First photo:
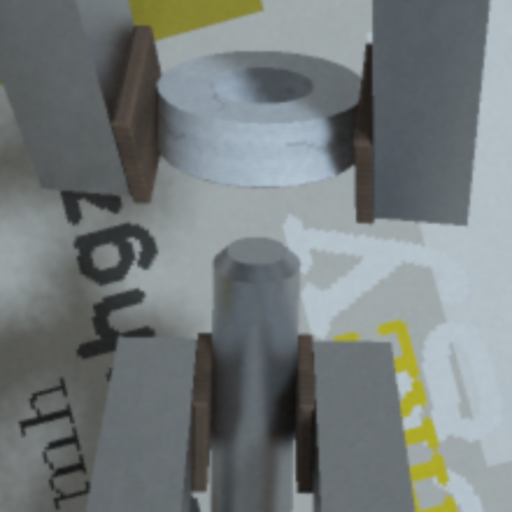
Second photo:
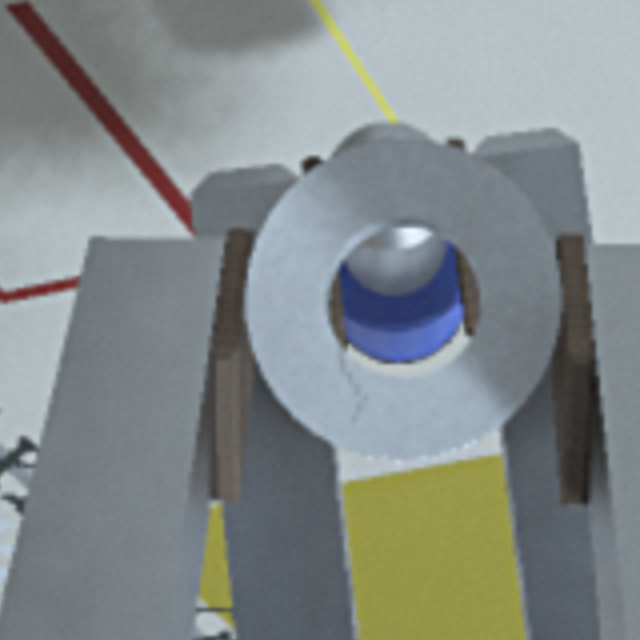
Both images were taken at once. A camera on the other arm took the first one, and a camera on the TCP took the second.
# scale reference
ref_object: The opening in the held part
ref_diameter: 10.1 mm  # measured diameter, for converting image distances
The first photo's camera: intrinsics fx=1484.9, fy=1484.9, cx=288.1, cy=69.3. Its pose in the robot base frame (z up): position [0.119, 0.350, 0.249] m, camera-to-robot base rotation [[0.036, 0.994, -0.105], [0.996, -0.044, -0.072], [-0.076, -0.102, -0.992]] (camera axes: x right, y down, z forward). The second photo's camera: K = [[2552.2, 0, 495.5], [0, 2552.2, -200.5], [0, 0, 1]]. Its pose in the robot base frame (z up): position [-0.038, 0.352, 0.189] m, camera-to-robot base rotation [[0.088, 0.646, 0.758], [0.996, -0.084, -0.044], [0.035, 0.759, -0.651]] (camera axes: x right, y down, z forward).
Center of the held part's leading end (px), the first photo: (260, 147)
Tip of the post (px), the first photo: (257, 250)
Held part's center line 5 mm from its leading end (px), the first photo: (261, 99)
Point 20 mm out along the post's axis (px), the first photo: (260, 77)
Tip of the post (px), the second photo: (387, 183)
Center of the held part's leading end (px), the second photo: (404, 303)
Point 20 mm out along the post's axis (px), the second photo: (383, 148)
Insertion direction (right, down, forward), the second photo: [-0.03, 0.26, 0.97]
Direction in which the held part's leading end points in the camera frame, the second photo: [-0.02, 0.26, 0.97]
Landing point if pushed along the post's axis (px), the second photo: (406, 319)
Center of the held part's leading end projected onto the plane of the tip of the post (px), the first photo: (257, 294)

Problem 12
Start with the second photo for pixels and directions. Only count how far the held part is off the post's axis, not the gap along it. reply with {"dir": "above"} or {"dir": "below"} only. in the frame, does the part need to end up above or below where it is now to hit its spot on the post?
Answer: {"dir": "above"}

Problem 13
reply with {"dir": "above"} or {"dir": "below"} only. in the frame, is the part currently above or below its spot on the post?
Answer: {"dir": "below"}
